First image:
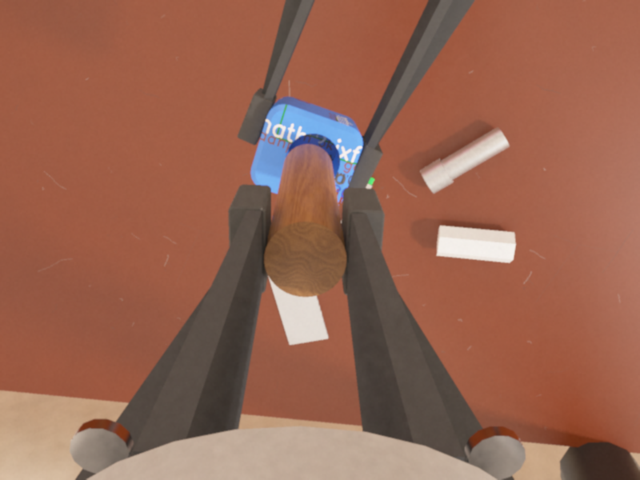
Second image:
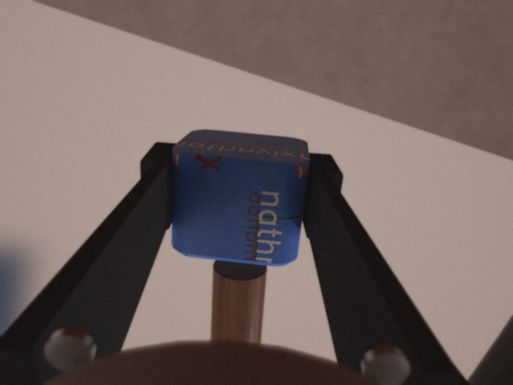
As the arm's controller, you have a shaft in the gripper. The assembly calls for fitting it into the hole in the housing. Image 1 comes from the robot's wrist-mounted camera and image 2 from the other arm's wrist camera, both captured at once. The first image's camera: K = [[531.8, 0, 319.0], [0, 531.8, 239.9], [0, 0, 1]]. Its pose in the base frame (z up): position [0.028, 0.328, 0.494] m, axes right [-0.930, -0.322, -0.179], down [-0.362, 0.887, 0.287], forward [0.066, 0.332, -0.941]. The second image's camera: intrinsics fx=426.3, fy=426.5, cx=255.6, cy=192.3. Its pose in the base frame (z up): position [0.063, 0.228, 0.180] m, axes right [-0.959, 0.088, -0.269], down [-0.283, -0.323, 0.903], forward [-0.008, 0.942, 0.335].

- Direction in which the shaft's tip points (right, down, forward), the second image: [0.06, -0.94, -0.34]
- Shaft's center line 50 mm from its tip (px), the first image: x=307, y=202
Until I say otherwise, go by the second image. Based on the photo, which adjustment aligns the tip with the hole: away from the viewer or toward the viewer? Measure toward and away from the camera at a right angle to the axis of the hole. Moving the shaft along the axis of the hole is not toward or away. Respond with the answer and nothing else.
Toward
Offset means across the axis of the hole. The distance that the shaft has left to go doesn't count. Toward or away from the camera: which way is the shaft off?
Away from the camera
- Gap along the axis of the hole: 12.1 mm
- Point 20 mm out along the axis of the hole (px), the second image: x=242, y=285
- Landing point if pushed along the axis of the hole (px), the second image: x=242, y=238
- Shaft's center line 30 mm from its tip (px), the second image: x=236, y=328
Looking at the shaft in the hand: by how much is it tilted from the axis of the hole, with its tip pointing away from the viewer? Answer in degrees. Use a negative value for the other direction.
-1
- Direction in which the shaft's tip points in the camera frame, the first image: [-0.01, -0.37, 0.93]
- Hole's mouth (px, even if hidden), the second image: x=246, y=240
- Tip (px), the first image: x=307, y=168
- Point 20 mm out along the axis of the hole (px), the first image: x=312, y=171
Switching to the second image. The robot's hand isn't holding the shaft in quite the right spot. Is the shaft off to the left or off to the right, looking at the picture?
It's off to the left.
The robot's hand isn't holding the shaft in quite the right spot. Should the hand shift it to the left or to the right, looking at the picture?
It should shift it to the right.
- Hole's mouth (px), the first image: x=312, y=161
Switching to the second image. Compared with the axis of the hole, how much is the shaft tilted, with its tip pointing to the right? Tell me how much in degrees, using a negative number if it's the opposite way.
-1
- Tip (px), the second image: x=240, y=266
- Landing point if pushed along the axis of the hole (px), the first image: x=308, y=162
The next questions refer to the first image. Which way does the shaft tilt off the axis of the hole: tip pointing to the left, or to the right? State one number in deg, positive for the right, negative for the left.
-1
